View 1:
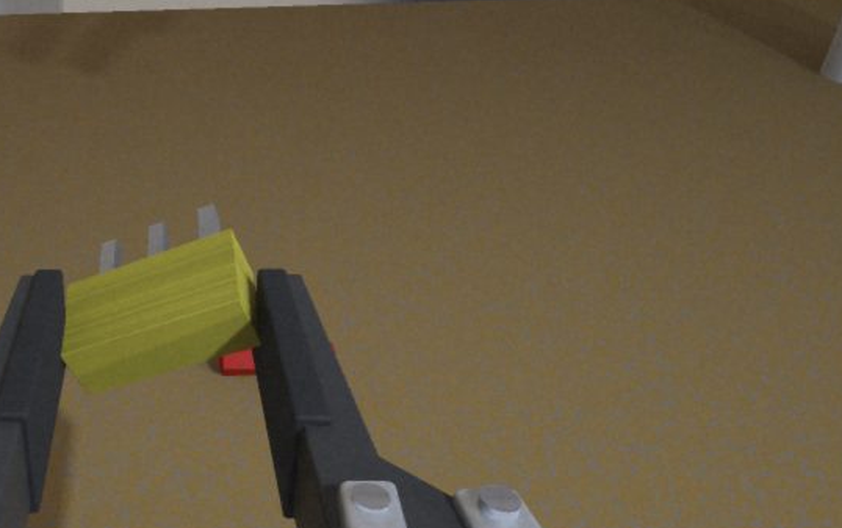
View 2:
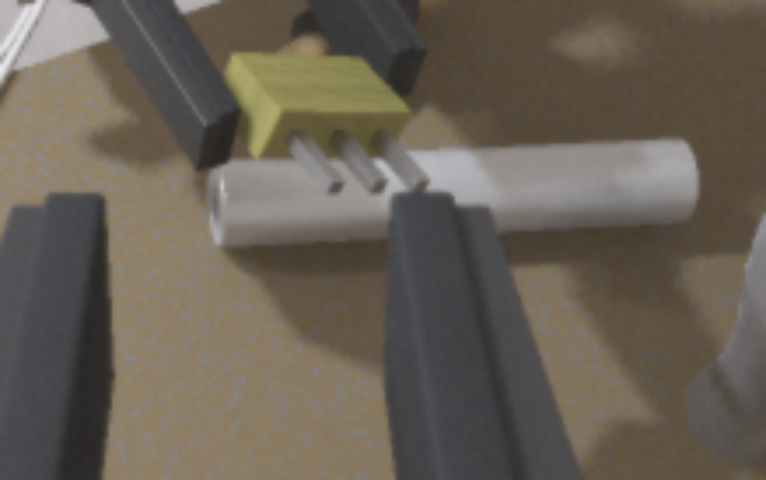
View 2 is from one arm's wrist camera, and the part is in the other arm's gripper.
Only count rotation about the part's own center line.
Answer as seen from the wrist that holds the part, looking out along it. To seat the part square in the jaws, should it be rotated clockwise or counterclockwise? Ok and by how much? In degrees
24° clockwise
